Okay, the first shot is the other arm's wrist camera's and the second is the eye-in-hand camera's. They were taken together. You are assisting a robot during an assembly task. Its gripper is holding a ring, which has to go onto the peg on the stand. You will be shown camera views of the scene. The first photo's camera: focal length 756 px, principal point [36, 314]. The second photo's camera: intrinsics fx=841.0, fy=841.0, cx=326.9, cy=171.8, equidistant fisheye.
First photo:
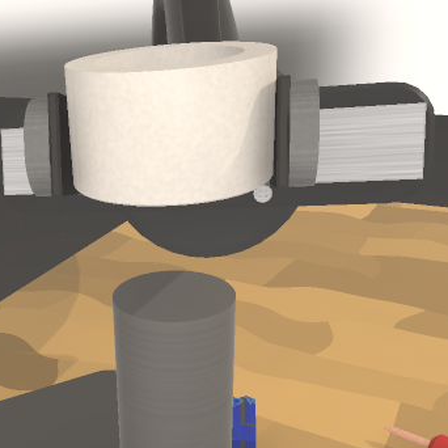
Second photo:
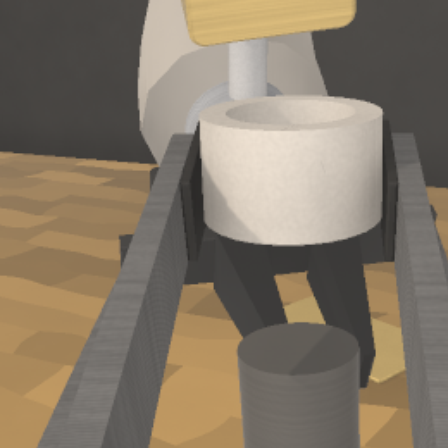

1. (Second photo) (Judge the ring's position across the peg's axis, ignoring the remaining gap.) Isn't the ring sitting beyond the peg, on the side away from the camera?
Yes

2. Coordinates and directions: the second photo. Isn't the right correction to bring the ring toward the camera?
Yes
